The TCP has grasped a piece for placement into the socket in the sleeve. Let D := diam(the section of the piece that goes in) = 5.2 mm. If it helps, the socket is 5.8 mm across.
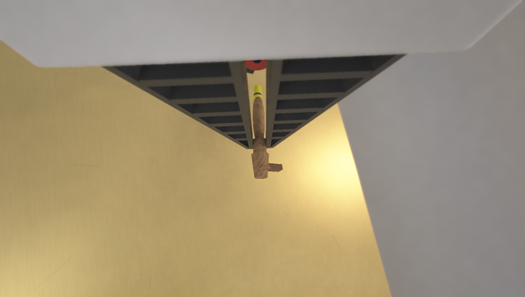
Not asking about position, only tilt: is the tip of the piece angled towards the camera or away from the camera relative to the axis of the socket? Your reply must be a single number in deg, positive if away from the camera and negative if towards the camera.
-3

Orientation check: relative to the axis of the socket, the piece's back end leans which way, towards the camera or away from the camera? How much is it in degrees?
Away, 3°

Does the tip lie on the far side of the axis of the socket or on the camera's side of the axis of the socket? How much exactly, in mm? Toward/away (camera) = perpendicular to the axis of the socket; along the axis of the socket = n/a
Far side, 10.0 mm

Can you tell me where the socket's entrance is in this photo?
[257, 60]

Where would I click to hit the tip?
[257, 86]

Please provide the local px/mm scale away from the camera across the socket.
1.2

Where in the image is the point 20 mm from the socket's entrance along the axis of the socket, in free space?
[258, 84]

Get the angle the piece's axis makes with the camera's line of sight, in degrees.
53°

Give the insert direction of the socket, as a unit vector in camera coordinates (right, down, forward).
[-0.05, -0.92, 0.39]

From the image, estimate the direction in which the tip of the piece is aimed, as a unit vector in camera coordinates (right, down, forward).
[-0.04, -0.94, 0.34]

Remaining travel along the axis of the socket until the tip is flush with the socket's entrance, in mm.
13.5 mm

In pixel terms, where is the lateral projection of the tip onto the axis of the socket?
[257, 76]

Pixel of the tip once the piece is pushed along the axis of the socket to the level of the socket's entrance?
[256, 71]
